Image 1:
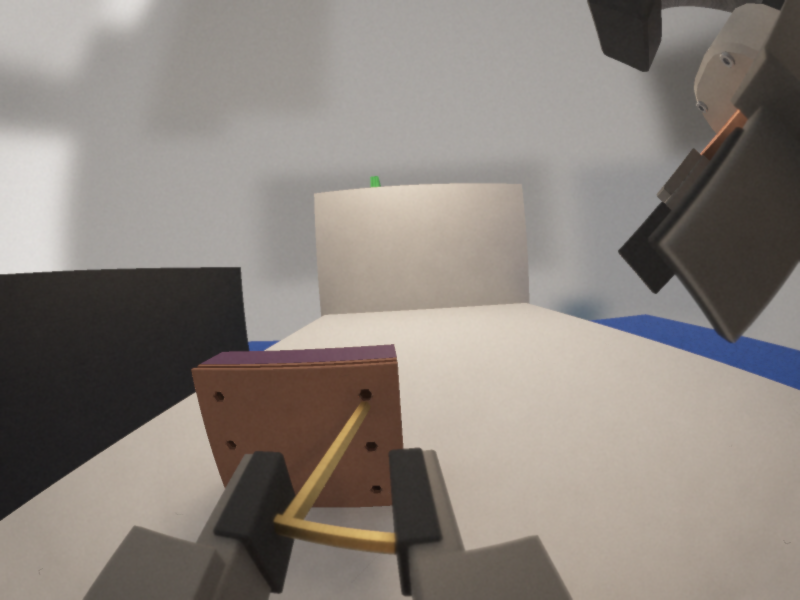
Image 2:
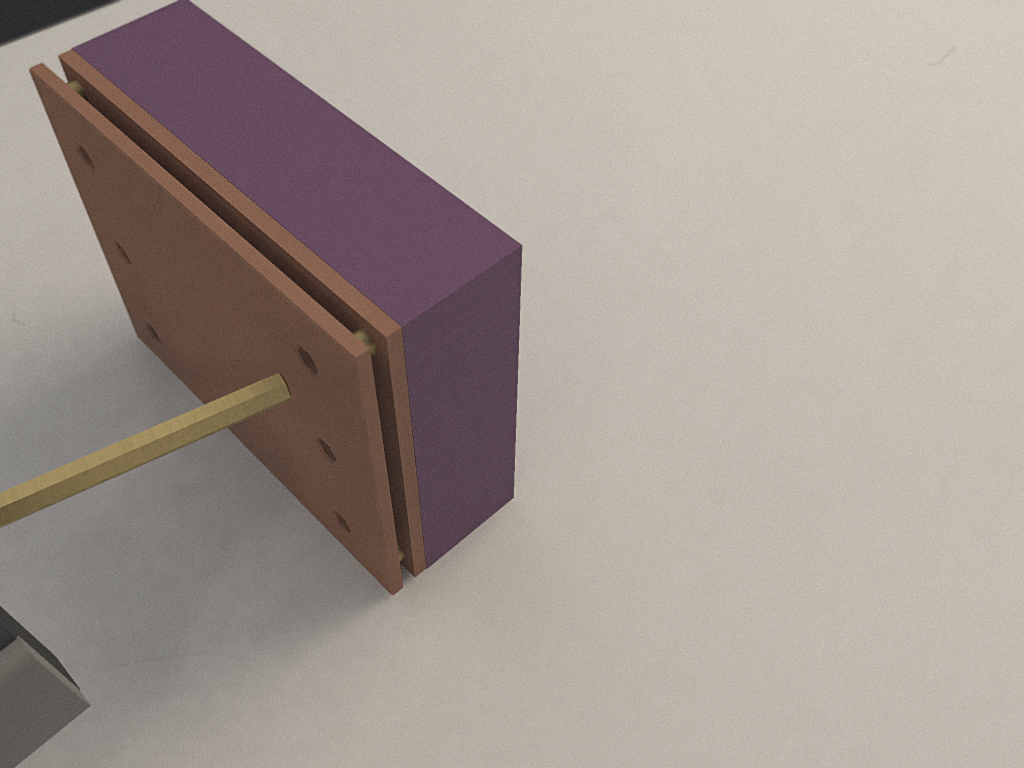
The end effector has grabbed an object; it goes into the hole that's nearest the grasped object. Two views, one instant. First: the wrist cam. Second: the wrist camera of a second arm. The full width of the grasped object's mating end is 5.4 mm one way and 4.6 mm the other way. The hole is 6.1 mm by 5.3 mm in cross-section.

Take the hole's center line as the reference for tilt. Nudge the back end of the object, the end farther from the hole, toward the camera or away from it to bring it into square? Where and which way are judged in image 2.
Toward the camera
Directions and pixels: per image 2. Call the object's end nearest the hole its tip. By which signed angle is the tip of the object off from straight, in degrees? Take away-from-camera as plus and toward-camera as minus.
-7°
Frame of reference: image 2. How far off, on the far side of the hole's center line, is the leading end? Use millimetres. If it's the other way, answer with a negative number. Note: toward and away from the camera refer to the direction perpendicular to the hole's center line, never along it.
+2.6
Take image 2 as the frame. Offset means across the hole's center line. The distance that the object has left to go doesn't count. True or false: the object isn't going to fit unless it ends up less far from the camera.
True
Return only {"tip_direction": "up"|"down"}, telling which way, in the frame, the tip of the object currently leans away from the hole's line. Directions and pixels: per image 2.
{"tip_direction": "down"}
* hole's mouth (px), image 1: (365, 395)
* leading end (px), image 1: (365, 406)
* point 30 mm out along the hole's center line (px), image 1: (362, 427)
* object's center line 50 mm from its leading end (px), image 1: (321, 474)
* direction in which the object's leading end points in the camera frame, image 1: [0.15, -0.10, 0.98]
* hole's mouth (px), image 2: (306, 361)
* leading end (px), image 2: (285, 385)
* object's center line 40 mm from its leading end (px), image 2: (50, 488)
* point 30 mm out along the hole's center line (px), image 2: (152, 463)
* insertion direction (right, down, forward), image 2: [0.72, -0.54, 0.43]
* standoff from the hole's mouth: 4.6 mm
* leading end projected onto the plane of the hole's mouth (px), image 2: (307, 371)
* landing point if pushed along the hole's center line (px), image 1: (365, 401)
